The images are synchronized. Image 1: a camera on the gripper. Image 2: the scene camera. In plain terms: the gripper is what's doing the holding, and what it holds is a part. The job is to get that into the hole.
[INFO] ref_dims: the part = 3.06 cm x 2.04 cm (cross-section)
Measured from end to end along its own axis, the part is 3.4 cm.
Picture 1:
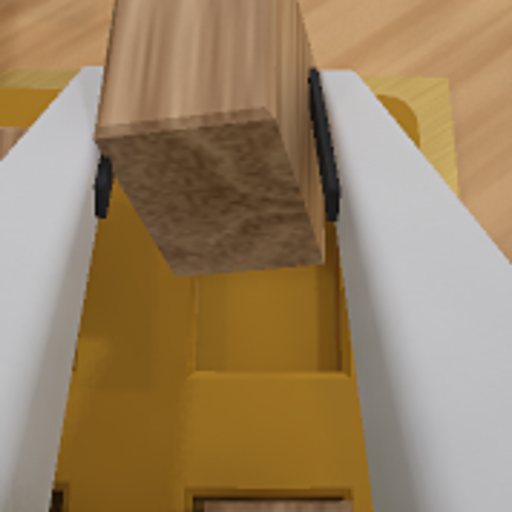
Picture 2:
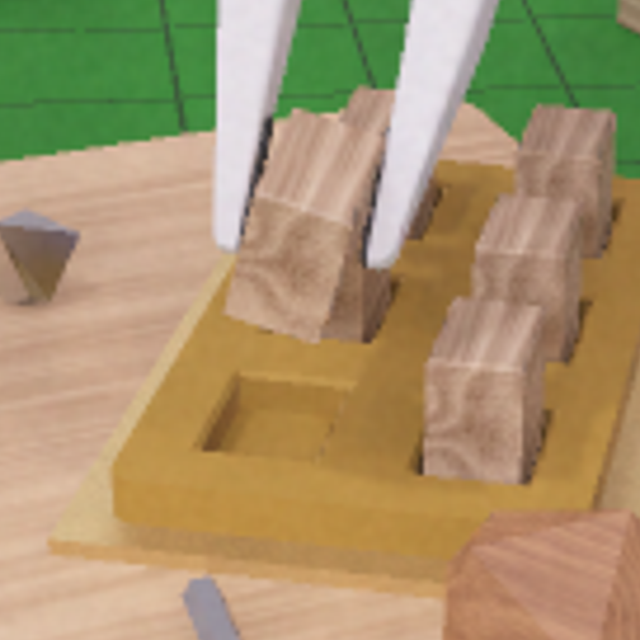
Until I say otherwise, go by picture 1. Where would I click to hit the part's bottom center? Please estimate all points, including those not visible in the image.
(253, 179)
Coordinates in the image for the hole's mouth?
(269, 271)
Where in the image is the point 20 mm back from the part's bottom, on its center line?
(218, 93)
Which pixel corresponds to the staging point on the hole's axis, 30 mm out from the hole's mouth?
(280, 214)
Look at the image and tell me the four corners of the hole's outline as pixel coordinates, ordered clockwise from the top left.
(200, 176), (337, 178), (342, 370), (195, 369)
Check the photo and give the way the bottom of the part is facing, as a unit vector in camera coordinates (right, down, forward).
[0.24, 0.65, 0.72]
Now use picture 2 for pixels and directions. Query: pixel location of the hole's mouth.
(275, 414)
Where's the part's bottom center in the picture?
(289, 287)
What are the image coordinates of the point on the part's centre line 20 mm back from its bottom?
(308, 215)
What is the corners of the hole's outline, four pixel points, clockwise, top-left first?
(240, 371), (349, 383), (313, 459), (198, 446)
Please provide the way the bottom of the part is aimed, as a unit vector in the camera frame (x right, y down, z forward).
[-0.27, 0.73, 0.63]
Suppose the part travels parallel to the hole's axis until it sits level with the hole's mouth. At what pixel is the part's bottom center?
(289, 425)
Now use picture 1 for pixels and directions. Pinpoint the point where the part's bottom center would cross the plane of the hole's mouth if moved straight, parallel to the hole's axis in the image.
(245, 248)
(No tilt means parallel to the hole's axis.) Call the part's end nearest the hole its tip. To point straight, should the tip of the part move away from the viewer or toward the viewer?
away
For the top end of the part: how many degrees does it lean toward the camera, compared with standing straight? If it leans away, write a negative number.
-11°
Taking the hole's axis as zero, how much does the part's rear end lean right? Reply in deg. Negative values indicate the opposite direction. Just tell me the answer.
-17
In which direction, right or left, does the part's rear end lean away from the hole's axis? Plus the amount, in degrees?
17° left
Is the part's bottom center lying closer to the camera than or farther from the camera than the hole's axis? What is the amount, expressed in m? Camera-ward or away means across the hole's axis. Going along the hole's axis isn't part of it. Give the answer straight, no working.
0.0036 m farther
